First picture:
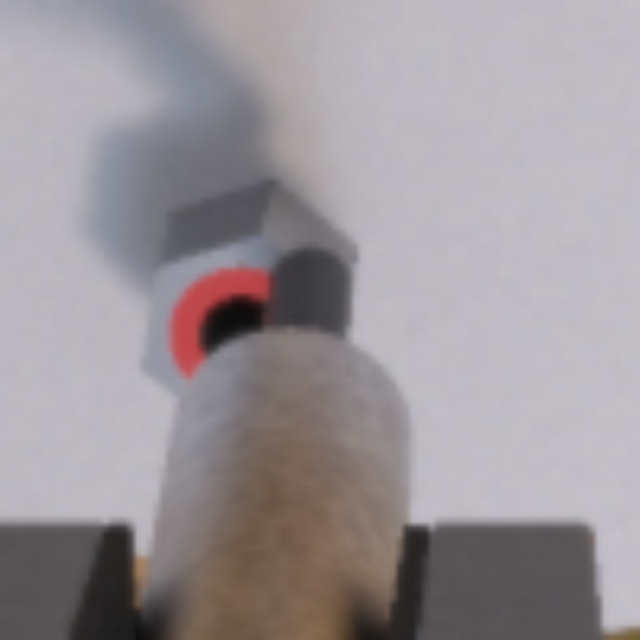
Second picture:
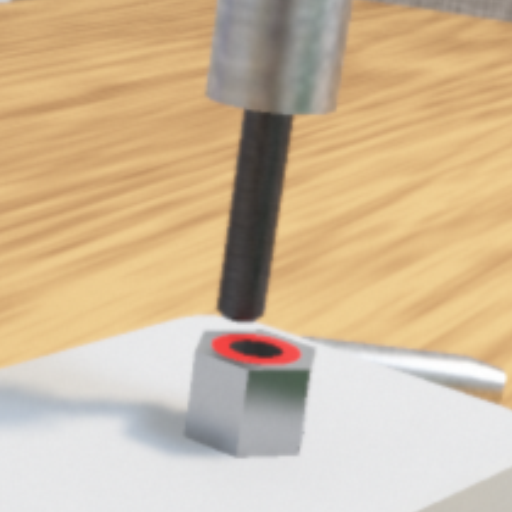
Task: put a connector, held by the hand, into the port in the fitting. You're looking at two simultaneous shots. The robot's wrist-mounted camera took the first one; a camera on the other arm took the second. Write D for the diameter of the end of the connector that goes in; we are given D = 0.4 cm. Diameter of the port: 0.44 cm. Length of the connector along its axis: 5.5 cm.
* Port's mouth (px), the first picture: (244, 337)
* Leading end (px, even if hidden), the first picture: (311, 281)
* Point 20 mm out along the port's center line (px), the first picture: (205, 517)
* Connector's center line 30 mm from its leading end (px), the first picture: (279, 562)
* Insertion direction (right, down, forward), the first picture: [-0.02, -0.48, 0.87]
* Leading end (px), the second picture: (239, 317)
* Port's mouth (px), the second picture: (256, 349)
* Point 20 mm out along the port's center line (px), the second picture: (289, 102)
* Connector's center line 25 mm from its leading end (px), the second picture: (283, 12)
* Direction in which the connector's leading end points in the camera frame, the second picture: [-0.09, 0.94, 0.33]
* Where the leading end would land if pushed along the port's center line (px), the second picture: (237, 329)
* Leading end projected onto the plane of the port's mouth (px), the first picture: (313, 273)
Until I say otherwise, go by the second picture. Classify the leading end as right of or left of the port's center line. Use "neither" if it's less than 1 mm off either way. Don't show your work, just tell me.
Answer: Left
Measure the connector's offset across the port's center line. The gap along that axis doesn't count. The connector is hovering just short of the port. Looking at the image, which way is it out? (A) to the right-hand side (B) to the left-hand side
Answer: B
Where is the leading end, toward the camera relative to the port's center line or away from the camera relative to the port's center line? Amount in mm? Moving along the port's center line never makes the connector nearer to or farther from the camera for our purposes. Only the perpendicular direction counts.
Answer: Away, 4 mm
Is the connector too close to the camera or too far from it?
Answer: Too far
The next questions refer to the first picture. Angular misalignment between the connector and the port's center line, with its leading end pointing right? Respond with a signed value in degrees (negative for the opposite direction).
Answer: -1
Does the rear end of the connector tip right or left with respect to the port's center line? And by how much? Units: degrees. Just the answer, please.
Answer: Right, 1°
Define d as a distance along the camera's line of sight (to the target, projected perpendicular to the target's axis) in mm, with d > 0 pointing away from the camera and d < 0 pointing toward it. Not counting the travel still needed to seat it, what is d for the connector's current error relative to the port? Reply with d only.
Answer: -4
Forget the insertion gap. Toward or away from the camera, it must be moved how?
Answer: Away from the camera
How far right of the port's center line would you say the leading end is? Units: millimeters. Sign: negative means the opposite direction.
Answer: 3
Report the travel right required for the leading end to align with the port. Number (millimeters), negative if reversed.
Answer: -3
